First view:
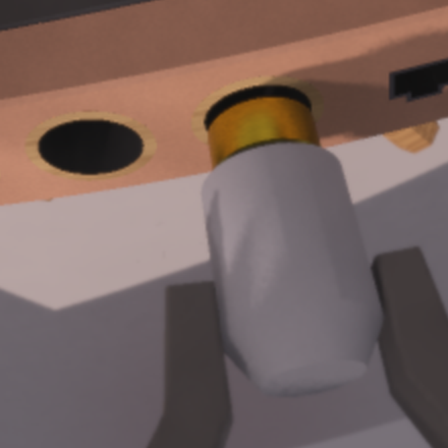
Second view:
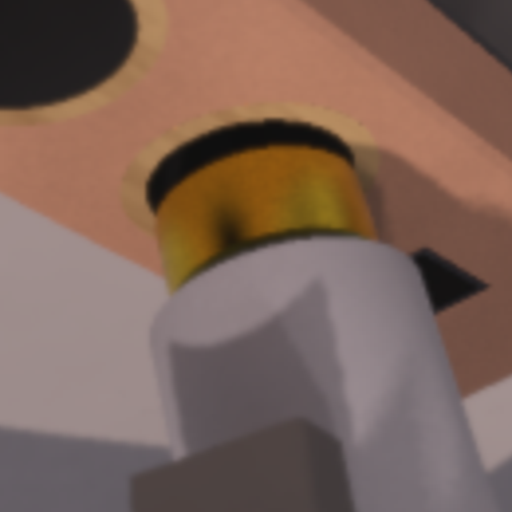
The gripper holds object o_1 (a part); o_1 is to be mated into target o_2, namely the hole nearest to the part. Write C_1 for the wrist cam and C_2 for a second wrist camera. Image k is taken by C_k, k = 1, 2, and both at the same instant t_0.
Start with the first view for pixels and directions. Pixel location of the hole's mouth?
(258, 116)

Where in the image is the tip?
(258, 119)

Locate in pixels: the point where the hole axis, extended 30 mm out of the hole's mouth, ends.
(287, 271)

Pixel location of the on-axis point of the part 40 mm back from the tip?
(302, 327)

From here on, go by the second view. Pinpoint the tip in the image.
(251, 186)

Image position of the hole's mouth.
(250, 181)

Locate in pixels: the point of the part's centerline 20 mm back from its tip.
(302, 376)

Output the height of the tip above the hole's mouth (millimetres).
0.6 mm

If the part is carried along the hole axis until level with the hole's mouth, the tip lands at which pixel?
(250, 181)

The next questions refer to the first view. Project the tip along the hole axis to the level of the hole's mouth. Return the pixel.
(258, 116)

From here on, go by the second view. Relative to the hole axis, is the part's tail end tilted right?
yes

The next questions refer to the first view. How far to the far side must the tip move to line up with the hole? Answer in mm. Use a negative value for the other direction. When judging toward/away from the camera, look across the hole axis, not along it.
0.0
